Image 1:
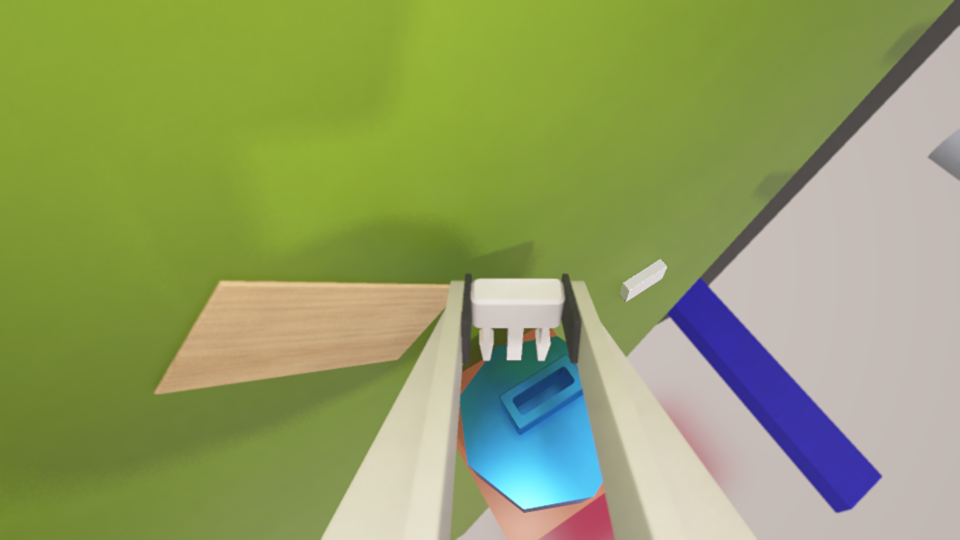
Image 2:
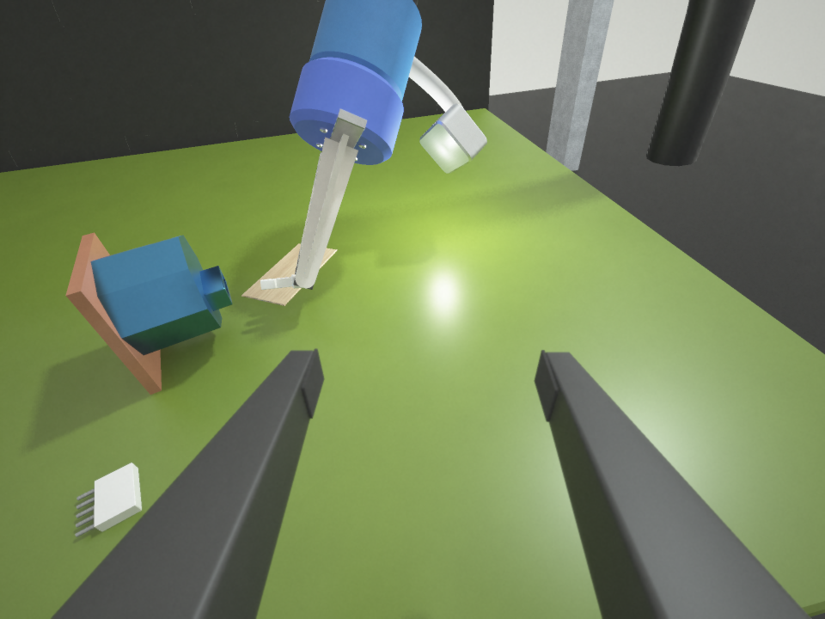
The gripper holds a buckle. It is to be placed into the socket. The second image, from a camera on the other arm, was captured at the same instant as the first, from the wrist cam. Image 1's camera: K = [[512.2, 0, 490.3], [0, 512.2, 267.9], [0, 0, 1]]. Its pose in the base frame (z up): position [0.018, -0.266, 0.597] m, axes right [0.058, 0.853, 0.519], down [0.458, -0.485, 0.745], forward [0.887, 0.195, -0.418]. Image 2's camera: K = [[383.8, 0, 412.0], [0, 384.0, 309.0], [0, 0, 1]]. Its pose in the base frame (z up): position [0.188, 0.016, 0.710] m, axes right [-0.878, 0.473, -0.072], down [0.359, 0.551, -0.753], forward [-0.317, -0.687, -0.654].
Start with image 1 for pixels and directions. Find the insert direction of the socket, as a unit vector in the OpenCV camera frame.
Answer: [0.06, 0.46, 0.89]
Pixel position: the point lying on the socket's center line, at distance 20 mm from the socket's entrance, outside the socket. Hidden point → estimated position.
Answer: (545, 376)
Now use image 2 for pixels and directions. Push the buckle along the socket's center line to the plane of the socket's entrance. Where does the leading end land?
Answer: (231, 294)
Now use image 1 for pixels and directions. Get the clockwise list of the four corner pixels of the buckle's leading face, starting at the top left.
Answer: (483, 344), (543, 344), (544, 360), (483, 360)
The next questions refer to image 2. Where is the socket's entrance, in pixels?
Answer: (225, 284)
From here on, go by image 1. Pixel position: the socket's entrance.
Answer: (543, 390)
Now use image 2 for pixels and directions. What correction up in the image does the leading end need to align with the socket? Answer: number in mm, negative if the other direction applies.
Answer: 8
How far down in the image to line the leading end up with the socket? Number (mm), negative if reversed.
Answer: -8
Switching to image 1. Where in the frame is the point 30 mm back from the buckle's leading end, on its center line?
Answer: (516, 299)
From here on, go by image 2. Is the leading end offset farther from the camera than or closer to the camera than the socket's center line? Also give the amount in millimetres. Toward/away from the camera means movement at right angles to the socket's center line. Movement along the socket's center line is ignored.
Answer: Farther, 11 mm
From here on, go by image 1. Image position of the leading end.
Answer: (513, 352)
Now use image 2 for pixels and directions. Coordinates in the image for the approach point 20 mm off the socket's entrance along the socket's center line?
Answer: (255, 274)
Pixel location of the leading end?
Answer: (261, 284)
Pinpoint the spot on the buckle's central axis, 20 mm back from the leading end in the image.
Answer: (290, 281)
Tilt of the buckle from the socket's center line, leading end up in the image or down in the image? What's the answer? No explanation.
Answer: Up
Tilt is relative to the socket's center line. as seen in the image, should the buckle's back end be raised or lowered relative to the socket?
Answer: it should be raised.
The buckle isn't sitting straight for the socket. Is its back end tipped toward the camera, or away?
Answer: Toward
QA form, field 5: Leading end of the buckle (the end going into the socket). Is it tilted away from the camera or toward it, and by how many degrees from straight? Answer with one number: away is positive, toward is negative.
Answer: 3°
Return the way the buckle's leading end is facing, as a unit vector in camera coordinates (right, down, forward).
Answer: [-0.94, 0.13, -0.30]
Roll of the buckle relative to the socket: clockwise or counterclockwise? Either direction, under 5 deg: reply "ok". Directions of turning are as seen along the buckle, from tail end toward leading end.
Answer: Clockwise
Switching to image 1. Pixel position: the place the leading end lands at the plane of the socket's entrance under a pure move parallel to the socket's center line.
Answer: (514, 369)
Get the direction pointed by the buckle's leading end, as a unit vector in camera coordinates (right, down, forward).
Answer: [0.00, 0.65, 0.76]
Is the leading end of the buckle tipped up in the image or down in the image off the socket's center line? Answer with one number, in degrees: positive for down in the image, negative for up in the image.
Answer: 13
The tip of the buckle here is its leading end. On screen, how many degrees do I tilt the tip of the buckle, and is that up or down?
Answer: 13°, up
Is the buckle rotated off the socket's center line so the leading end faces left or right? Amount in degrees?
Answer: Left, 3 deg
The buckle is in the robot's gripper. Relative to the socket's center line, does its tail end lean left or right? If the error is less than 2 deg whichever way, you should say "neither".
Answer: Right
